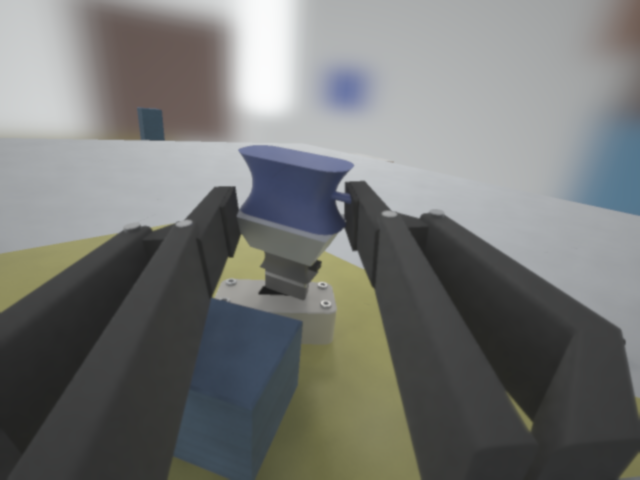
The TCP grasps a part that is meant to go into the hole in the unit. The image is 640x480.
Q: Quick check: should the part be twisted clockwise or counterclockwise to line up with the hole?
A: counterclockwise

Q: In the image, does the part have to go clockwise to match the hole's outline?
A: No.

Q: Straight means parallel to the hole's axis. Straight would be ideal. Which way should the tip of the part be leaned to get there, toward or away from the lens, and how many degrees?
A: Toward the lens, 6°

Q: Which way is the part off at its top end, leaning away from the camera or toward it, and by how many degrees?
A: Toward the camera, 6°

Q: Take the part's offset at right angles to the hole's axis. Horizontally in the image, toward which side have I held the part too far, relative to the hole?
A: The right.

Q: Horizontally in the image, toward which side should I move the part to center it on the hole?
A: The left.
